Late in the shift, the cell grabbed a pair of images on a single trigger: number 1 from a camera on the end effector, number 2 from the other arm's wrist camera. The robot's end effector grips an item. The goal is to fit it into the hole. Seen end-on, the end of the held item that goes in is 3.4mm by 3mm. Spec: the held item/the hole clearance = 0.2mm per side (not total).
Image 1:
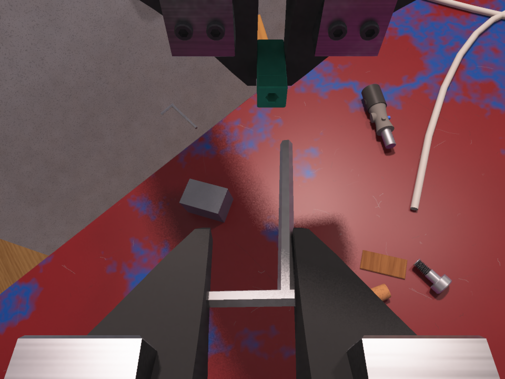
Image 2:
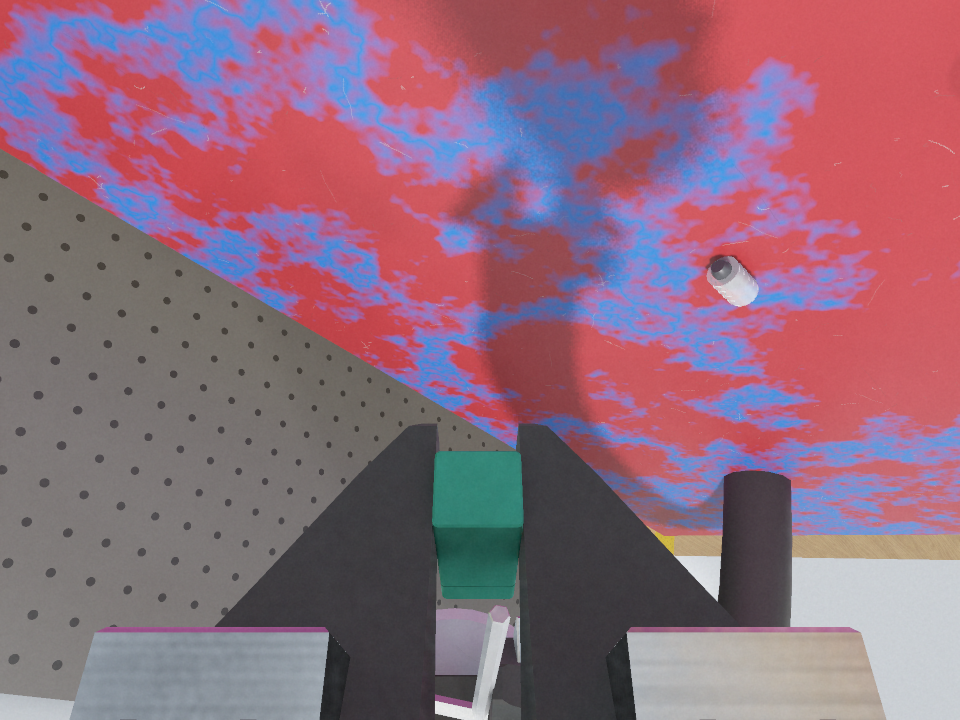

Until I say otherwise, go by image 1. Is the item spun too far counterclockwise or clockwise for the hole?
Counterclockwise

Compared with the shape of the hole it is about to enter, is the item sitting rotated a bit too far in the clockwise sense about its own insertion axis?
No

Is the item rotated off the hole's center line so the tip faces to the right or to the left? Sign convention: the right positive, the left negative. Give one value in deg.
3

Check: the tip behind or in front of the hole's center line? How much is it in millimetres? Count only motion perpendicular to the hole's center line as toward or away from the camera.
0.4 mm in front

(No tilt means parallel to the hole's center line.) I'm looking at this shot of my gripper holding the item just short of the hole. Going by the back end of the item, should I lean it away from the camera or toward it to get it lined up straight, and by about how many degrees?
Away from the camera, 9°
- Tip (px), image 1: (286, 143)
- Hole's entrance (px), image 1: (271, 98)
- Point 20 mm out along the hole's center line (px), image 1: (274, 147)
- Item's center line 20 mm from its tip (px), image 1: (286, 198)
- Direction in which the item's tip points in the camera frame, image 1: [0.07, -0.73, 0.68]
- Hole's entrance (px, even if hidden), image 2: (477, 566)
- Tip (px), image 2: (499, 614)
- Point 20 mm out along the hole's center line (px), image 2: (477, 610)
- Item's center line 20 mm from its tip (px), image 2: (489, 664)
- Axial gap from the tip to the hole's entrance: 19.1 mm
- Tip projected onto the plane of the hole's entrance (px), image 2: (503, 572)
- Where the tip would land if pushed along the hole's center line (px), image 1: (282, 96)
